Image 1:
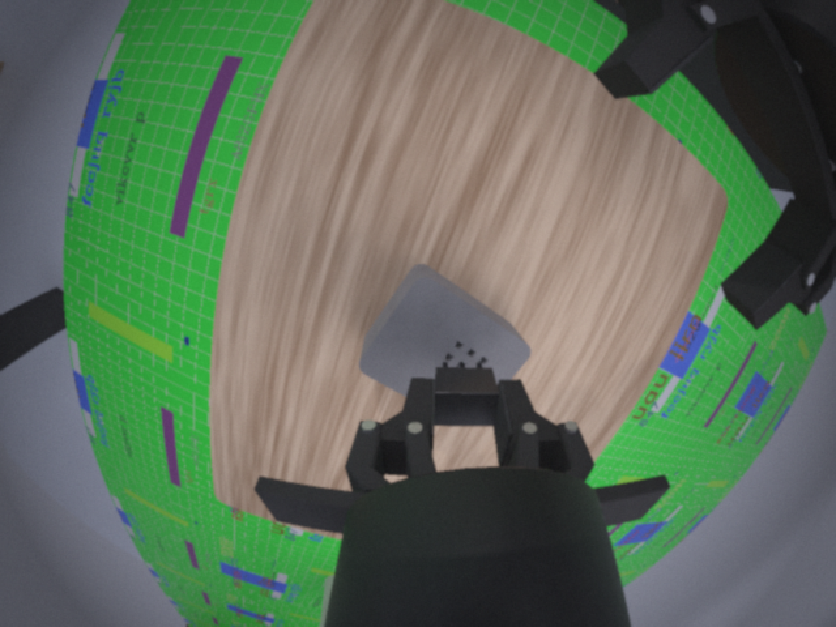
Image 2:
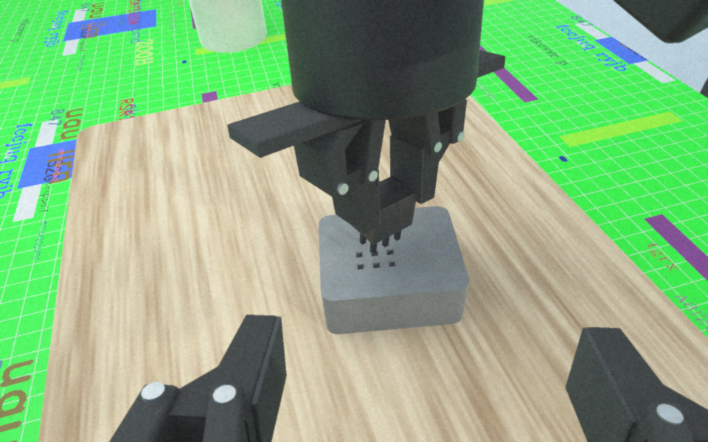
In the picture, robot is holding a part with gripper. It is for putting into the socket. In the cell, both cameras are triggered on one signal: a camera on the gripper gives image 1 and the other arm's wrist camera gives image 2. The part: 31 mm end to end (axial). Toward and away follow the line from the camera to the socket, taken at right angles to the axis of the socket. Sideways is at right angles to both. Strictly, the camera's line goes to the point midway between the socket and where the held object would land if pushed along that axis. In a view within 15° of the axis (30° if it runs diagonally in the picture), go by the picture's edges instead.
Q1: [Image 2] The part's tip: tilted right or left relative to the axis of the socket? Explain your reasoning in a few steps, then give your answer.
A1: Tip at (379, 240)
30 mm back along its center line: (385, 194)
If it were straight, that would be at (379, 196)
The difference has a component of 6.2 px right
At about 2.16 px/mm, that's 6.2 / 2.16 = 2.9 mm
Its back end leans asin(2.9 / 30) = 6° that way, so its tip points left
Answer: Left
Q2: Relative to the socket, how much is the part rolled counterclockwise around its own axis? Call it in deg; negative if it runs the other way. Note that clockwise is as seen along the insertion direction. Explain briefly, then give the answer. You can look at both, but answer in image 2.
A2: Across its tip, its midline runs from (373, 234) to (386, 246)
Matched to the socket, that would run from (378, 233) to (381, 247)
So it's rolled about 34° counterclockwise
Answer: 34
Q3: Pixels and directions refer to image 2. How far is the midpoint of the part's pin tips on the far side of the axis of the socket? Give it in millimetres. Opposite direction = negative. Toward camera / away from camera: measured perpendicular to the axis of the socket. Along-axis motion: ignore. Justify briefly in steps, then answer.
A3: Image 2: tip at (379, 240), socket at (375, 258)
Image 1: tip at (461, 371), socket at (466, 359)
Let g be the gap along the axis, d the offset away from image 2's camera, and s the offset to the right in image 2
s ≈ 2.4 mm
In image 2 it looks 9.2 mm out along the axis: 0.65 g + 0.76 d - 0.01 s = 9.2
In image 1 it looks -4.4 mm across the axis (right is positive): -0.88 d - 0.47 s = -4.4
Solving: g = 9.8 mm, d = 3.7 mm
Answer: 3.7
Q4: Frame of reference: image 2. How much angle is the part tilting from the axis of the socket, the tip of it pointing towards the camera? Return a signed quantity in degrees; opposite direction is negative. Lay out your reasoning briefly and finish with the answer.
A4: If it were straight, the part would be seen about 43° from end-on
It's seen about 46° from end-on
Its back end leans 46 - 43 = 3° farther from the camera, so its tip points closer to the camera
Answer: 3
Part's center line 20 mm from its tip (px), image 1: (464, 395)
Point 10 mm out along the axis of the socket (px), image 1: (470, 369)
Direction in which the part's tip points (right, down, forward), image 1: [0.06, -0.34, 0.94]
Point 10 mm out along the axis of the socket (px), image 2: (375, 245)
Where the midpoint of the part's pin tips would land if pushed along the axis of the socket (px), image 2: (380, 253)
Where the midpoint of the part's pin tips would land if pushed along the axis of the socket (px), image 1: (458, 362)
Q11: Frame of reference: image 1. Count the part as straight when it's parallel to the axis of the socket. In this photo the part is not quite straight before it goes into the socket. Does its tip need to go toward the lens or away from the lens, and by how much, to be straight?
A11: Toward the lens, 3°
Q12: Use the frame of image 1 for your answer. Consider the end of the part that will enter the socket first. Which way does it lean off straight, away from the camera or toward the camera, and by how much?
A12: Away from the camera, 3°
